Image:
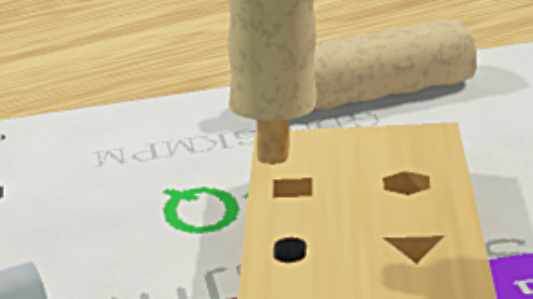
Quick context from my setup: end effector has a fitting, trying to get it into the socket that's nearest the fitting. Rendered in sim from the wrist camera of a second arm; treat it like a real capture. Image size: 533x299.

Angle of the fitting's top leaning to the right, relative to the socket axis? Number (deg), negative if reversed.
3
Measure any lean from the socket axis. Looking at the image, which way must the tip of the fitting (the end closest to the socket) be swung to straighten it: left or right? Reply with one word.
right
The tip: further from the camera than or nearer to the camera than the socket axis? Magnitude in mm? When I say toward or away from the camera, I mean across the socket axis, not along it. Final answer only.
Nearer, 2.0 mm
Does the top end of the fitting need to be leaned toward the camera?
Yes
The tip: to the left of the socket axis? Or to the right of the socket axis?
Left
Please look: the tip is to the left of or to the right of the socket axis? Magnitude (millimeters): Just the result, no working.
Left, 2.1 mm
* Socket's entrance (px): (289, 249)
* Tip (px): (273, 154)
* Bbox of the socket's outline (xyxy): [272, 236, 306, 263]
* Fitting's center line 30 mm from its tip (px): (272, 22)
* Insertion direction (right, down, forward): [0.12, 0.89, 0.45]
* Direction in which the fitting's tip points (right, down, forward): [0.06, 0.90, 0.42]
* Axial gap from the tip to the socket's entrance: 25.4 mm
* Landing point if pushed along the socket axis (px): (280, 255)
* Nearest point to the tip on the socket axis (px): (282, 149)
